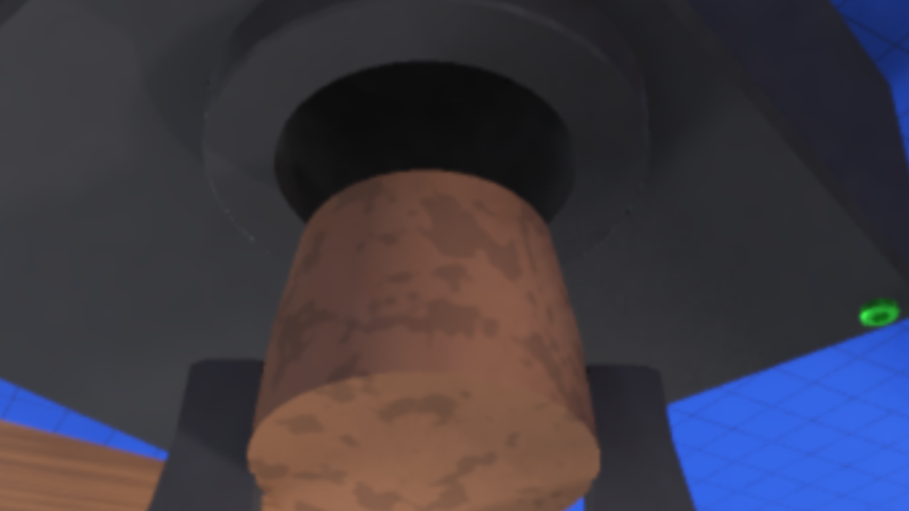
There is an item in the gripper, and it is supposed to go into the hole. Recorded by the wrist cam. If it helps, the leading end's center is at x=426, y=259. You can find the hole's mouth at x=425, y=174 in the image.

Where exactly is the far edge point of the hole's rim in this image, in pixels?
x=423, y=264
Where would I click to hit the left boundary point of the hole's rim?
x=275, y=171
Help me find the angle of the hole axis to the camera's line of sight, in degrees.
49.3
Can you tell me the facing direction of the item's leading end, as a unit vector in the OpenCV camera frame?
[0.02, -0.86, 0.51]
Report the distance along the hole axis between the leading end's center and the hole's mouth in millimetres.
7 mm
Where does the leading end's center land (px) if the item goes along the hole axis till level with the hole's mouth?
x=427, y=198
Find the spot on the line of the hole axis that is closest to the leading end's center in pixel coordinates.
x=424, y=236
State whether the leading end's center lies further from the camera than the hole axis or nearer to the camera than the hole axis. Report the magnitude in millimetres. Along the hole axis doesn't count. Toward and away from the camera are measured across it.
4 mm further
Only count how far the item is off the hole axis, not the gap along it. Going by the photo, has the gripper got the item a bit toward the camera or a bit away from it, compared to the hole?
A bit away from the camera, 4 mm.
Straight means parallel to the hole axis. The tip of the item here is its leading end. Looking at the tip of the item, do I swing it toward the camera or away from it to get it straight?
Toward
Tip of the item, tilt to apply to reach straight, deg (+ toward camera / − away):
2.7°
